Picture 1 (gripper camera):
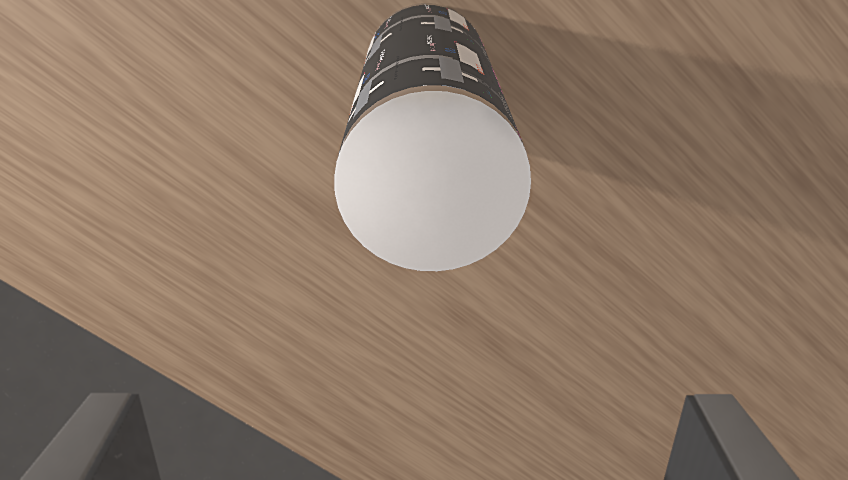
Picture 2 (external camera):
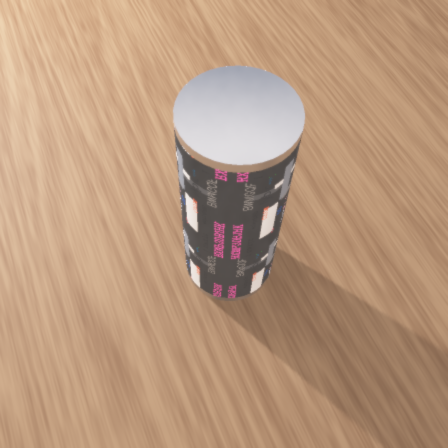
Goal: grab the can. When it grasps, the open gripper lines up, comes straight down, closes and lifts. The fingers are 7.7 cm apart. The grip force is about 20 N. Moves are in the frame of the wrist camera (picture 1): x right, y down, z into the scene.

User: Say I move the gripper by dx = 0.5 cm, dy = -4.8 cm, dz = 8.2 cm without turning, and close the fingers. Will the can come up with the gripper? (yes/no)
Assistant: yes
